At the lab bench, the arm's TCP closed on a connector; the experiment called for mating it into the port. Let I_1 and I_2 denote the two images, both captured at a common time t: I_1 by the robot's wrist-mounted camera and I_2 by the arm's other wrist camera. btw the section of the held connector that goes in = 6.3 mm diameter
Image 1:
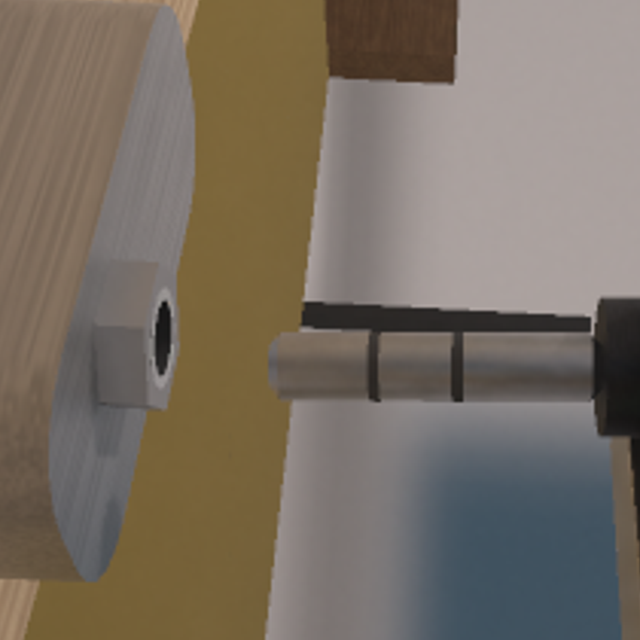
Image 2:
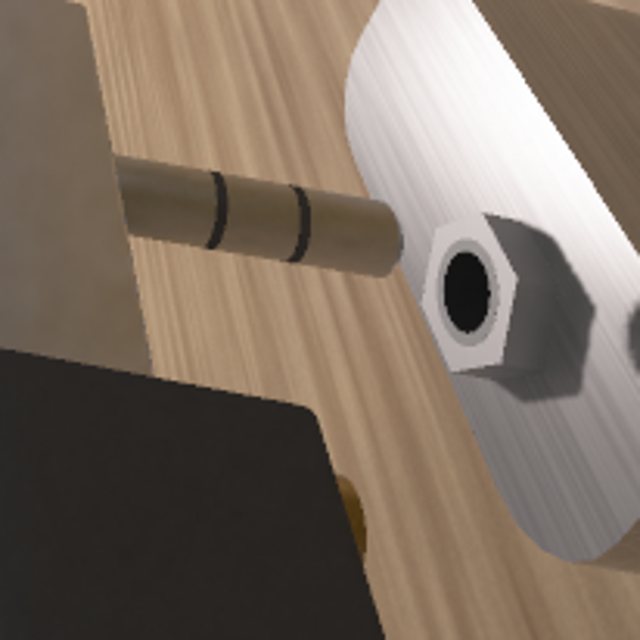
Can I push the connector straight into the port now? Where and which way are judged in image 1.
No. Tilt the connector's back end 3 degrees toward the bottom of the picture and 2 degrees away from the viewer, pivoting on its tip. Shift the connector 2 mm toward the top of the picture and 3 mm toward the viewer. Then push it straight in.
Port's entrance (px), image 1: [162, 338]
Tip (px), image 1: [272, 366]
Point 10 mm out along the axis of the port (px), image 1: [275, 344]
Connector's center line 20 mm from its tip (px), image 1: [490, 367]
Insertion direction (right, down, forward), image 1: [-1.00, -0.05, -0.03]
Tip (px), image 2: [390, 241]
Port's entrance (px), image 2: [466, 291]
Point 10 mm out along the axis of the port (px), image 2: [366, 270]
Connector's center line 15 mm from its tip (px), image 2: [229, 213]
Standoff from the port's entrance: 9 mm
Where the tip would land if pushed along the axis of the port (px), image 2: [485, 261]
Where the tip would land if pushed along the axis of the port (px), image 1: [169, 361]
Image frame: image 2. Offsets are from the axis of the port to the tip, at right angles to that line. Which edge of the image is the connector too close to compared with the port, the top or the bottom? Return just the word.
top
